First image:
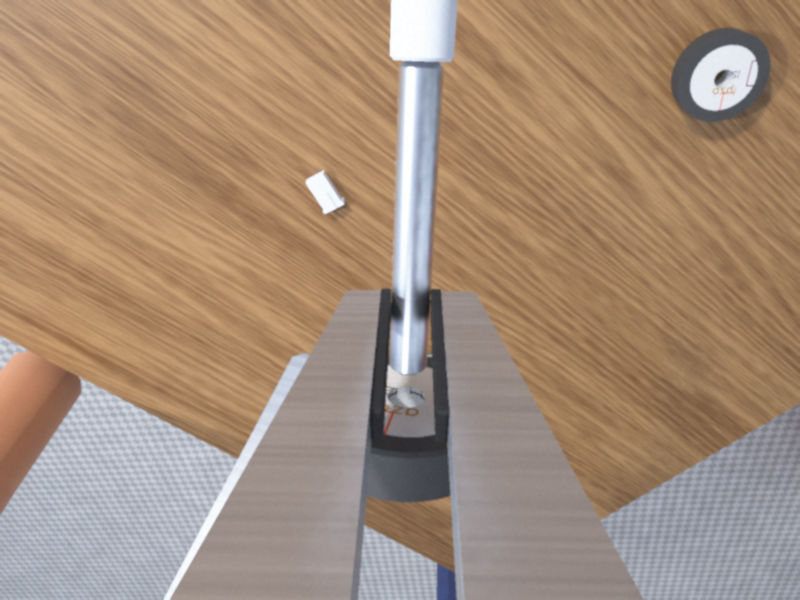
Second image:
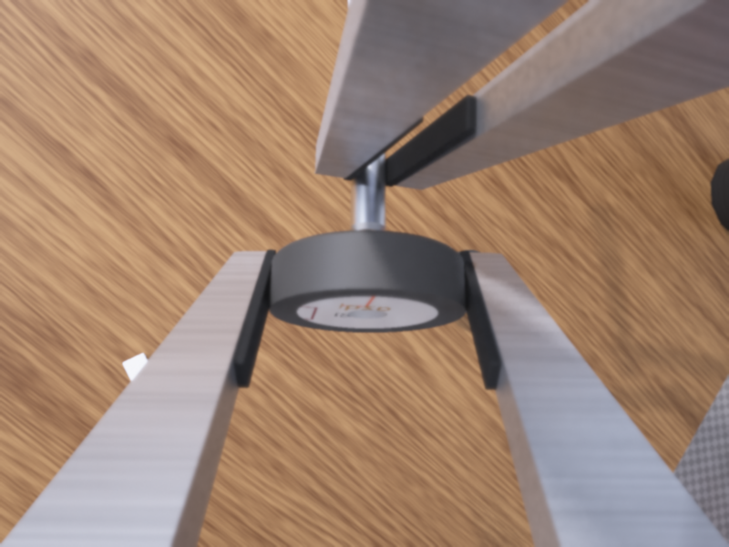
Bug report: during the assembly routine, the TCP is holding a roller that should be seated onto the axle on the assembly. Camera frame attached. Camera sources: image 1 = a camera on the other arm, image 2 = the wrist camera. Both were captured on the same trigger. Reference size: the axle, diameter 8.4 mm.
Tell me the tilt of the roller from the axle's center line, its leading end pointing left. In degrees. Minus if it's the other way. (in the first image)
0

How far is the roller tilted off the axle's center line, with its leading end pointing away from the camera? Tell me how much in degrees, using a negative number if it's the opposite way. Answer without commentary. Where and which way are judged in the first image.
0
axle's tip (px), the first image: (407, 368)
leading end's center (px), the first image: (406, 396)
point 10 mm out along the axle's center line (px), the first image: (406, 406)
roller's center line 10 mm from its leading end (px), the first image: (404, 433)
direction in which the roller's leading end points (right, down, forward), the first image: [0.03, -0.92, -0.39]
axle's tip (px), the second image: (368, 233)
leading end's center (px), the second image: (367, 263)
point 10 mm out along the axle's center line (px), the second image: (367, 274)
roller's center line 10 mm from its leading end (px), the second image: (367, 306)
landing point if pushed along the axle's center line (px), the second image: (368, 233)
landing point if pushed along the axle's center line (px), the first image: (407, 368)
